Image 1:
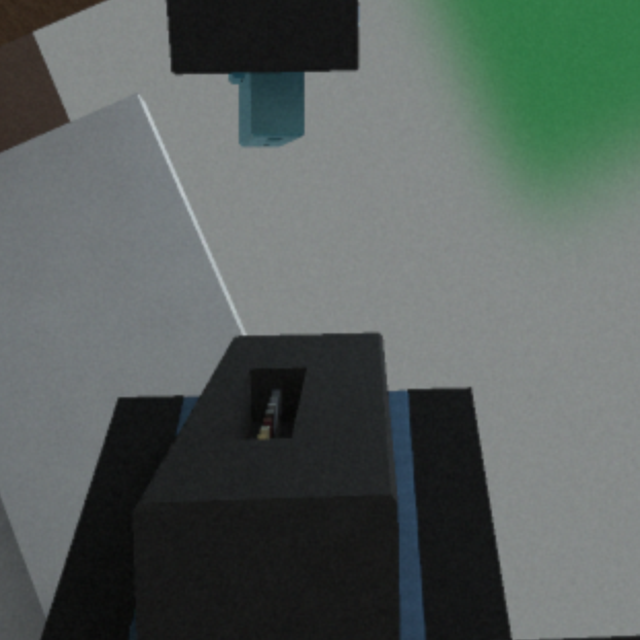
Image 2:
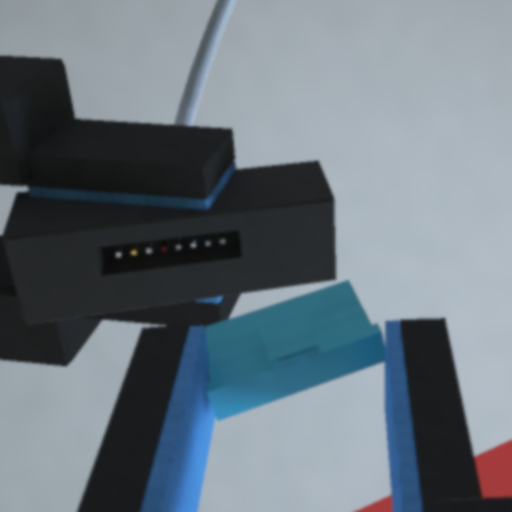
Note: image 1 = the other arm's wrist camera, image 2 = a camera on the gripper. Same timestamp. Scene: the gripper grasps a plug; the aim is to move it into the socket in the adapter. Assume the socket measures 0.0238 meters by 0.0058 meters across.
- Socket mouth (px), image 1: [268, 399]
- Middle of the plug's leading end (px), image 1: [268, 142]
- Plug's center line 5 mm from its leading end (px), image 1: [268, 94]
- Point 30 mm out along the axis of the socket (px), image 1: [261, 68]
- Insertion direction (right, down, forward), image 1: [0.01, 1.00, 0.07]
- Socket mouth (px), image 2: [171, 252]
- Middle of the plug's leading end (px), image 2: [279, 315]
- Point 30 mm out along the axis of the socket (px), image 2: [175, 366]
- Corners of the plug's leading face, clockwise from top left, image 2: [199, 327], [348, 278], [353, 303], [208, 352]
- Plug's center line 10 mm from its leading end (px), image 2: [293, 357]
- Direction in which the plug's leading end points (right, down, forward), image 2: [-0.32, -0.46, 0.83]
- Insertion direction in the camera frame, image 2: [-0.26, -0.47, 0.85]
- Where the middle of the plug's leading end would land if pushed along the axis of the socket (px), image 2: [261, 237]
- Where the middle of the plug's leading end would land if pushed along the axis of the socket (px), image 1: [273, 360]
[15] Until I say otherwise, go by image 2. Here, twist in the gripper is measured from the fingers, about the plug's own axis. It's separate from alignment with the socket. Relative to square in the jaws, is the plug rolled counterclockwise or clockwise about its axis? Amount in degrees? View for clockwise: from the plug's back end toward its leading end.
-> Counterclockwise, 9°
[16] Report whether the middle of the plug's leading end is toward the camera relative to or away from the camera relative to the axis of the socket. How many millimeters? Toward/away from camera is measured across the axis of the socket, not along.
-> Toward, 0.6 mm
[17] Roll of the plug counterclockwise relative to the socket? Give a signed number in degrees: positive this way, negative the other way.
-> 9
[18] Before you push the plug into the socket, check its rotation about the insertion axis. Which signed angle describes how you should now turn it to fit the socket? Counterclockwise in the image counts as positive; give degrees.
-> -9°
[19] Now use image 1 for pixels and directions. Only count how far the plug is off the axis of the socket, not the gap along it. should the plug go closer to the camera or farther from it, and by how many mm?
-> closer to the camera, 15.4 mm
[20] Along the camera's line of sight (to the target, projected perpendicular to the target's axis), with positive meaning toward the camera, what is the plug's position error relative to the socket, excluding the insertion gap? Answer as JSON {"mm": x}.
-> {"mm": -15.4}
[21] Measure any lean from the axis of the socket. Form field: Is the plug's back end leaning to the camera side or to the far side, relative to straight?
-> The back end leans 4° to the far side.
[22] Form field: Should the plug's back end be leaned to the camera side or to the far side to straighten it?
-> The back end should be leaned 4° to the camera side.
